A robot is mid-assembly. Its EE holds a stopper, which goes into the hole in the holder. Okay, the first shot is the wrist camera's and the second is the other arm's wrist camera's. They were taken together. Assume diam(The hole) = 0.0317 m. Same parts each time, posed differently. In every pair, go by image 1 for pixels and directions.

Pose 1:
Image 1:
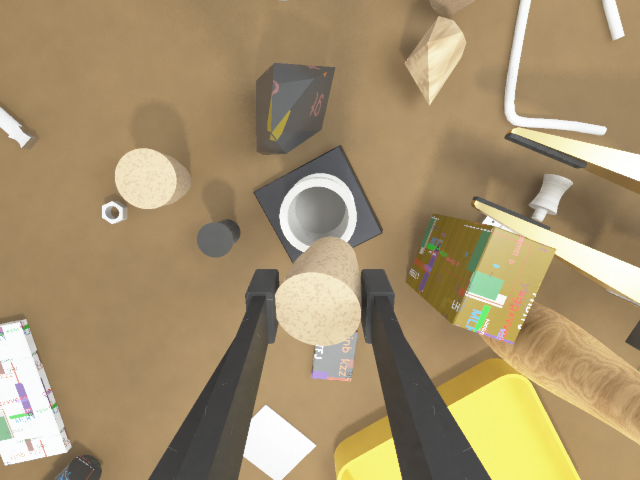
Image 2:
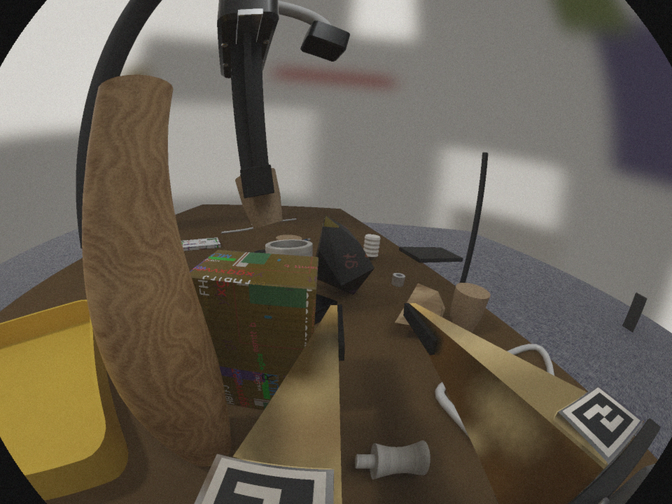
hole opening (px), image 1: (317, 217)

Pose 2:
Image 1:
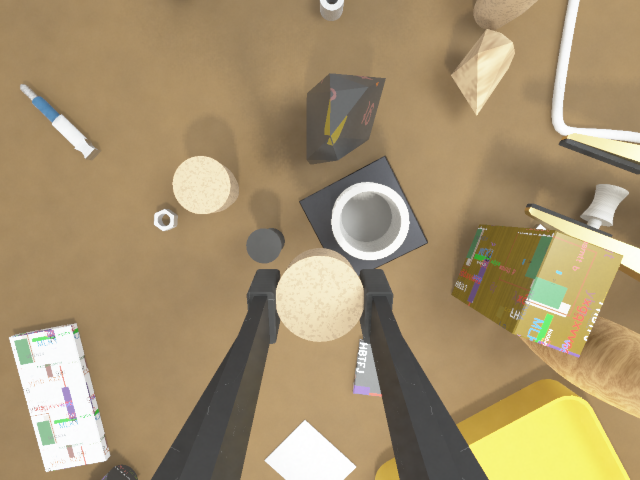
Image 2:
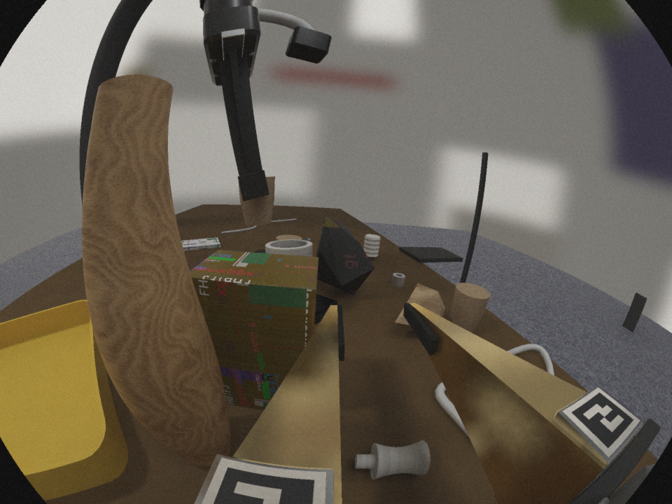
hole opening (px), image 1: (370, 222)

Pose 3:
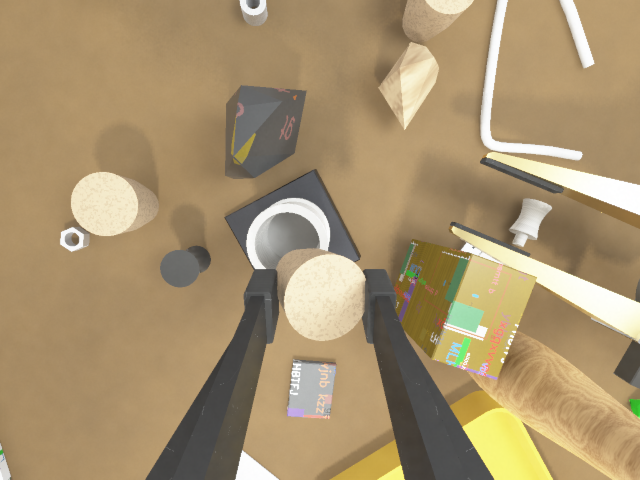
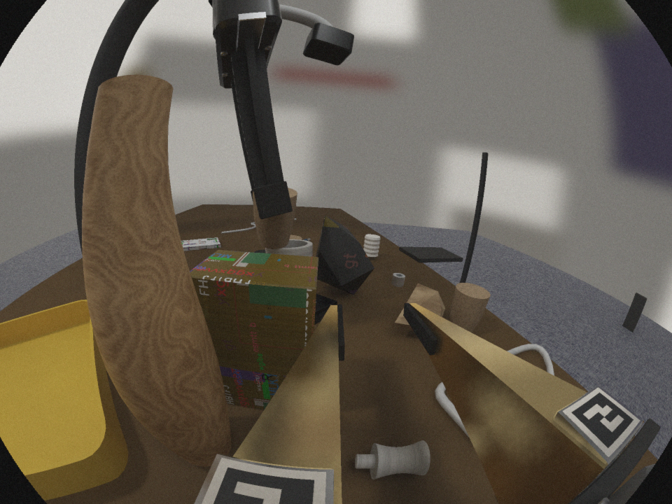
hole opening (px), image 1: (287, 244)

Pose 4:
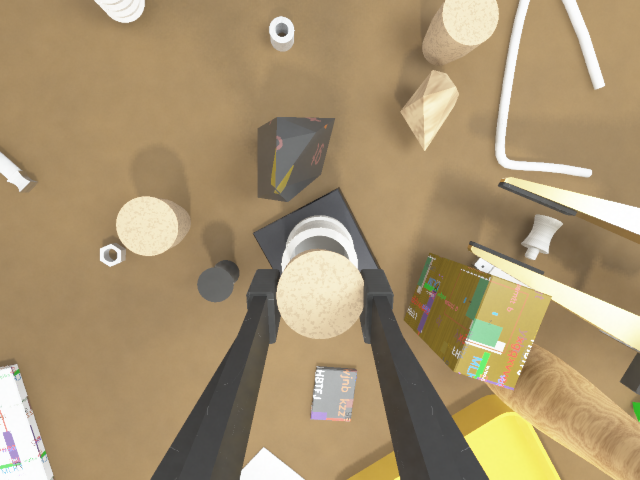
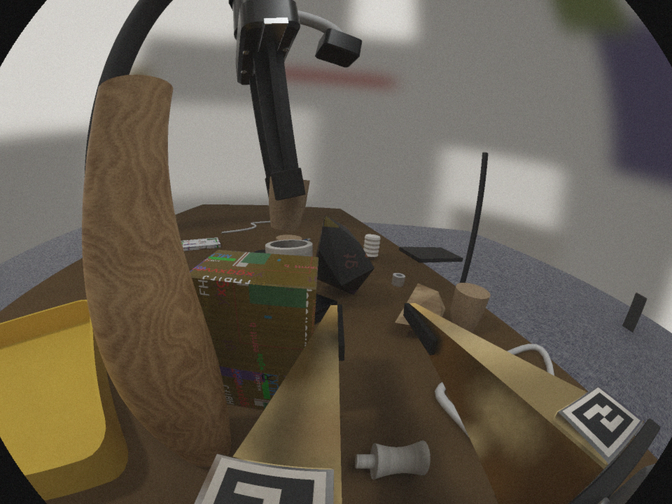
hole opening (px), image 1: (319, 265)

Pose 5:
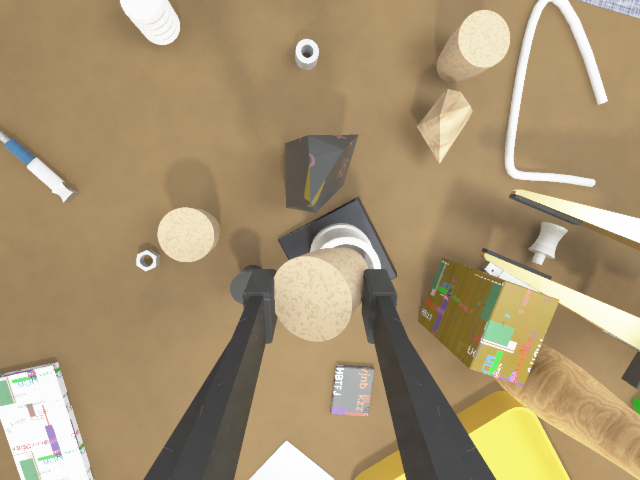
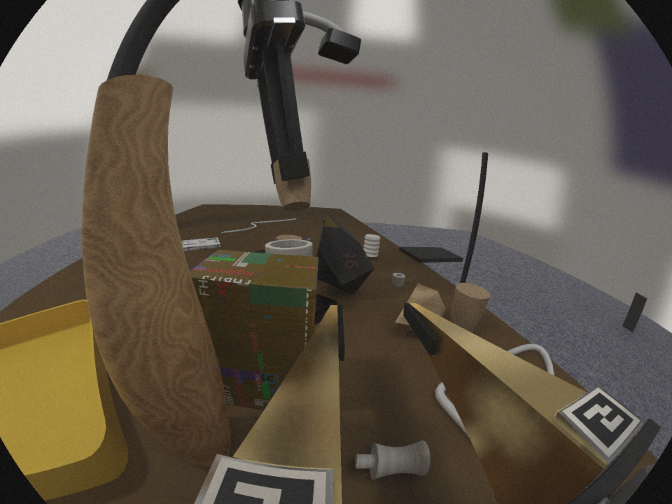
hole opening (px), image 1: (346, 271)
